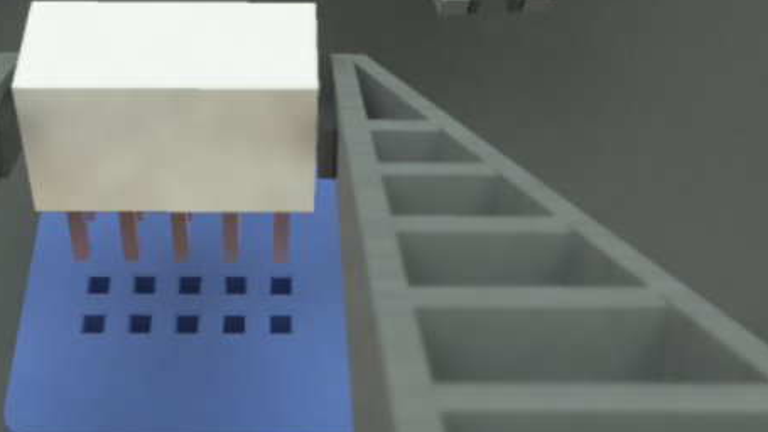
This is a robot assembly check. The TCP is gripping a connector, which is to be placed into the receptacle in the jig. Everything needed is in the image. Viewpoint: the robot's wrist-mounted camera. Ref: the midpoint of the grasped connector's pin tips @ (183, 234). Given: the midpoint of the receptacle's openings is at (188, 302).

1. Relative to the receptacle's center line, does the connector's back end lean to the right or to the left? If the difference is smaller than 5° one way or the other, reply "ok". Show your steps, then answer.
Leading end at (183, 234)
20 mm back along its center line: (173, 100)
If it were straight, that would be at (173, 100)
The difference has a component of 0.0 px to the left
At about 10.75 px/mm, that's 0.0 / 10.75 = 0.0 mm
Its back end leans asin(0.0 / 20) = 0° that way
Final answer: ok
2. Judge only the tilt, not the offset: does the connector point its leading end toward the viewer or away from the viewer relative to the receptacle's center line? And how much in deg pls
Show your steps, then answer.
If it were straight, the connector would be seen about 38° from end-on
It's seen about 38° from end-on
Its back end leans 38 - 38 = 0°
Final answer: 0°
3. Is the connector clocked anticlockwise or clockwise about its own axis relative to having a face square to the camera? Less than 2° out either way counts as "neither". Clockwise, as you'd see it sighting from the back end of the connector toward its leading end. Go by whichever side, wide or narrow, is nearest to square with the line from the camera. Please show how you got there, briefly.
Across its leading end, its midline runs from (78, 234) to (288, 235)
Square to the camera, that would run from (77, 244) to (287, 225)
So it's rolled about 7° clockwise
Final answer: Clockwise
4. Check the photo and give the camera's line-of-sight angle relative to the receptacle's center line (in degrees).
35°
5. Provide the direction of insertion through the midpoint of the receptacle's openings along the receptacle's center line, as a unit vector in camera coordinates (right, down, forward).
[-0.01, 0.76, 0.65]
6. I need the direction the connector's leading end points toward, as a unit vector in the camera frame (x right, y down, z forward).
[-0.01, 0.76, 0.65]
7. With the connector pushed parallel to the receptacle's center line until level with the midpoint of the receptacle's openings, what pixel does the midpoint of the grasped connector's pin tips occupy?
(188, 302)
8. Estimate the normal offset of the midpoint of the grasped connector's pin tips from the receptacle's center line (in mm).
0.0 mm
